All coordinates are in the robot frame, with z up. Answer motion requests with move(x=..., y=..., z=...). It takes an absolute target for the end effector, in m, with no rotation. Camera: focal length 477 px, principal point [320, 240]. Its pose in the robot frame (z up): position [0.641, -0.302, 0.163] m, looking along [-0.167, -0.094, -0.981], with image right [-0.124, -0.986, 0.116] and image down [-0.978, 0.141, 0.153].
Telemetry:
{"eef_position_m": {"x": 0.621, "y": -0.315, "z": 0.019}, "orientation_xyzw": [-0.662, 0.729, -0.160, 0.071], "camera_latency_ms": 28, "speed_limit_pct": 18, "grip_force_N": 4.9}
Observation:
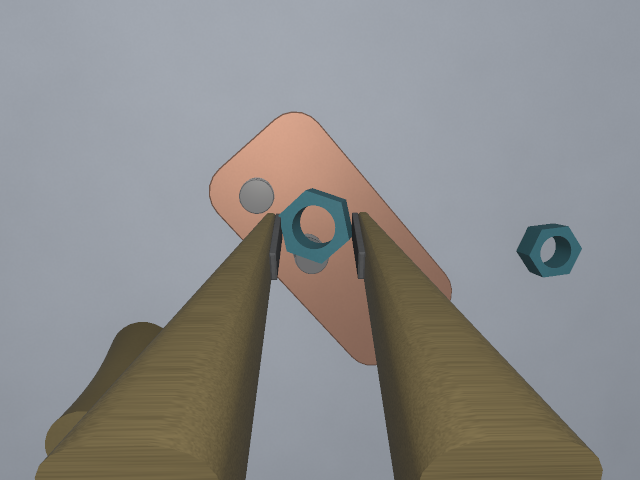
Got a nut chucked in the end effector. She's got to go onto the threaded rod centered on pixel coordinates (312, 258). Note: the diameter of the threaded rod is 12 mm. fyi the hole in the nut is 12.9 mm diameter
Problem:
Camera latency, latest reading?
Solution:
28 ms

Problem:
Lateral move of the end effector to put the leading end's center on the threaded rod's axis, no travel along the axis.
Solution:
move(x=0.608, y=-0.312, z=0.019)
